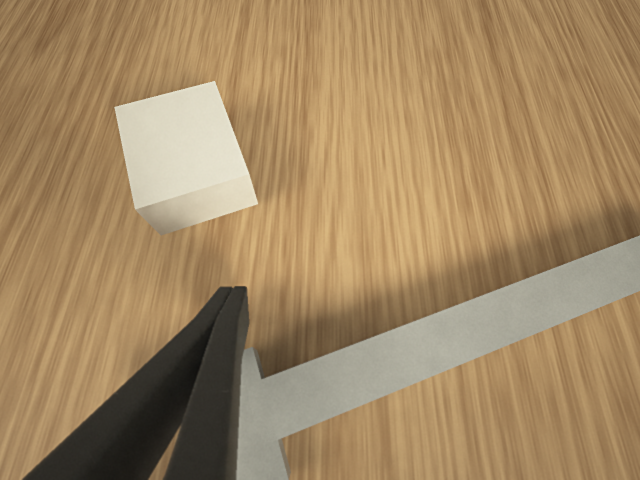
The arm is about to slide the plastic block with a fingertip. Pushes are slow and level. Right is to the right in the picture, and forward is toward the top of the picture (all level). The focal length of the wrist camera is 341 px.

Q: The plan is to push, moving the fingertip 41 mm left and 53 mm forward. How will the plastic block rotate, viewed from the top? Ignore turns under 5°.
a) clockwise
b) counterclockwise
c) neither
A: a
